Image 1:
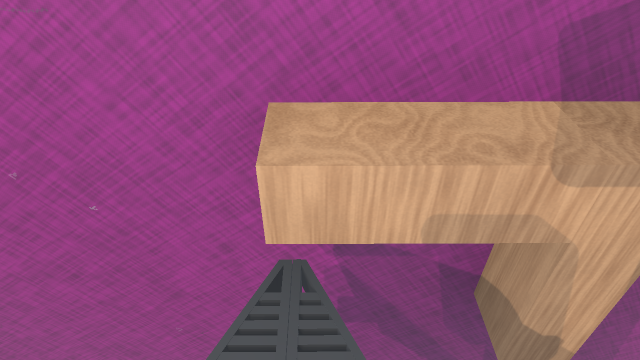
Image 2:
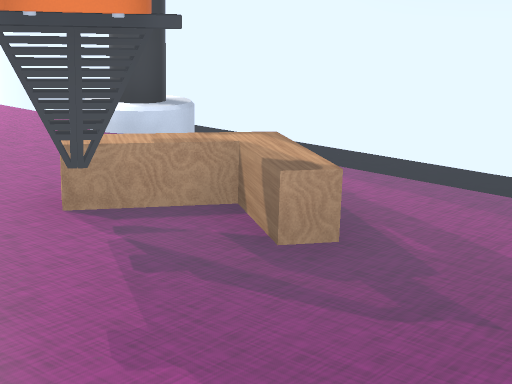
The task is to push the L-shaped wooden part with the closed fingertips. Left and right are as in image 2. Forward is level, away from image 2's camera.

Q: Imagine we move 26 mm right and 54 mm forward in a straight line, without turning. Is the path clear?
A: No.
